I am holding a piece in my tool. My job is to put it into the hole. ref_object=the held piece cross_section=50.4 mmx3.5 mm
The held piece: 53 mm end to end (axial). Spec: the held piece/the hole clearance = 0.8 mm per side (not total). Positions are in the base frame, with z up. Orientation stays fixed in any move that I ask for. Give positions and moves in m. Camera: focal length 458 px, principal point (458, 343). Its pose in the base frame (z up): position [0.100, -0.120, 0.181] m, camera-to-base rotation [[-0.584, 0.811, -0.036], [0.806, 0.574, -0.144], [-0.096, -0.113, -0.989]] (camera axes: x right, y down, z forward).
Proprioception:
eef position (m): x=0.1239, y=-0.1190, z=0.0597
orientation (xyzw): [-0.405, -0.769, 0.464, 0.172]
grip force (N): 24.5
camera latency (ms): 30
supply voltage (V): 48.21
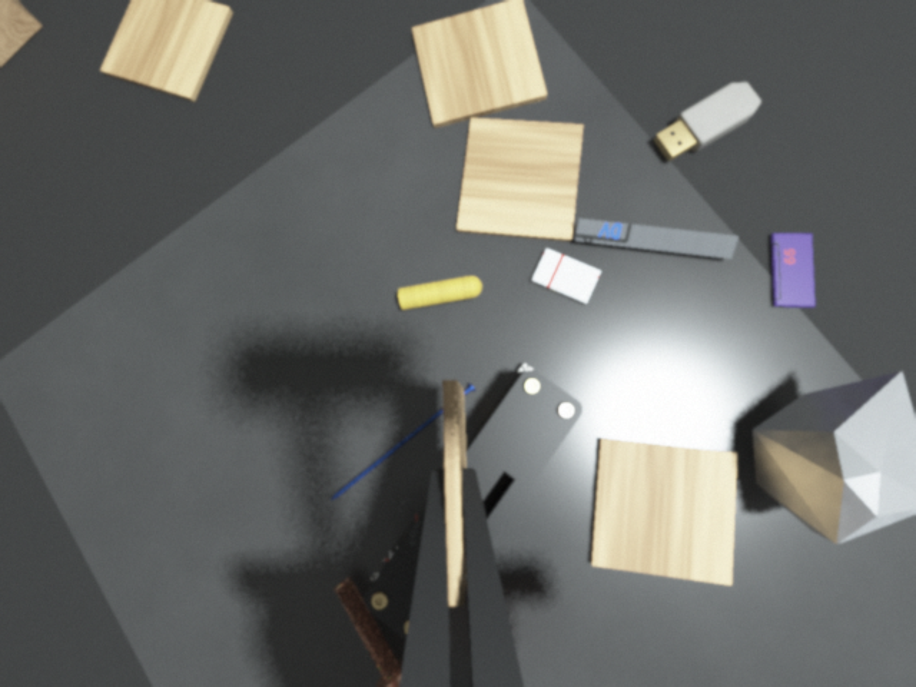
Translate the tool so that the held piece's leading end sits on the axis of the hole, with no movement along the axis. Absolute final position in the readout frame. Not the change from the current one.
x=0.1446, y=-0.1021, z=0.0597
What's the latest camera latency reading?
30 ms
